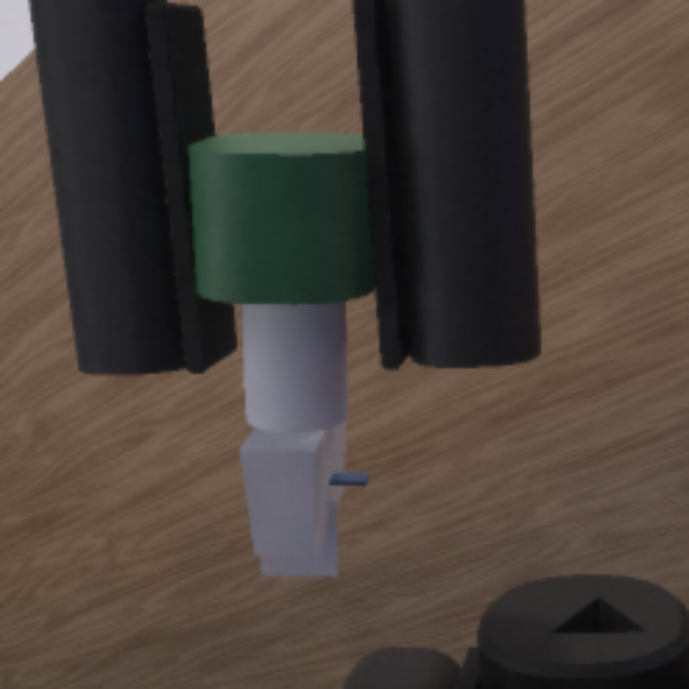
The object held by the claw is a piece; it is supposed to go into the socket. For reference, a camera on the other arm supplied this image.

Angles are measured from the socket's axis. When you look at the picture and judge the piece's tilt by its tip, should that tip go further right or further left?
The tip should go further right.
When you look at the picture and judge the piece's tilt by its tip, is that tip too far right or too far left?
The tip is too far left.
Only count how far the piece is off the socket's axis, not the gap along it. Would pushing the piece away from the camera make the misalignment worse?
Yes
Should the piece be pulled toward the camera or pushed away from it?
pulled
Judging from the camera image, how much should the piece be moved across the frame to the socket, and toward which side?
28 mm toward the right
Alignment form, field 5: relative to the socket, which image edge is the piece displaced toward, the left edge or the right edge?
Left edge
